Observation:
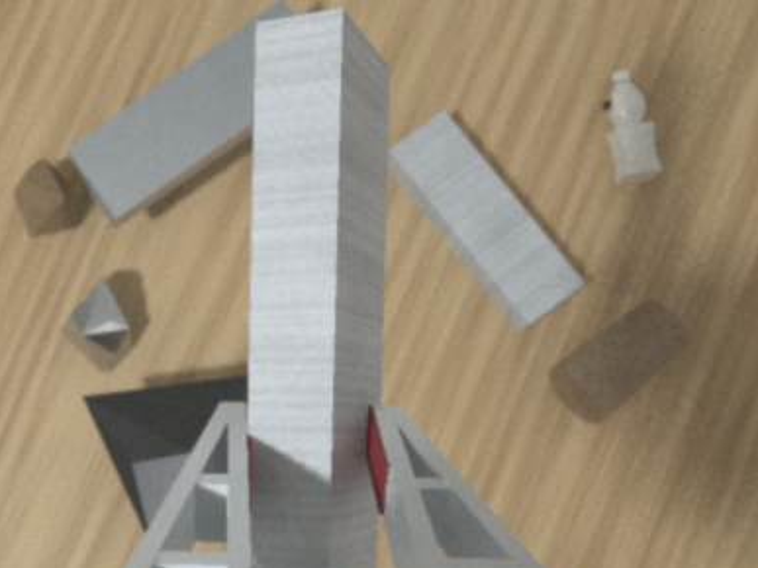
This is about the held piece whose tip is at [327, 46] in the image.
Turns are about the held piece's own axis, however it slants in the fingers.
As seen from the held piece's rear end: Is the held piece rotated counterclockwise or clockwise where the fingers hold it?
counterclockwise
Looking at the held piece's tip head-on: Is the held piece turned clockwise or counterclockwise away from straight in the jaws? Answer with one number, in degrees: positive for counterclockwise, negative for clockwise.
-24
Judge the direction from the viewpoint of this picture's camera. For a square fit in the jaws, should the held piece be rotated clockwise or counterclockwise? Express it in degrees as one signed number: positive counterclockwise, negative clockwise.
-24
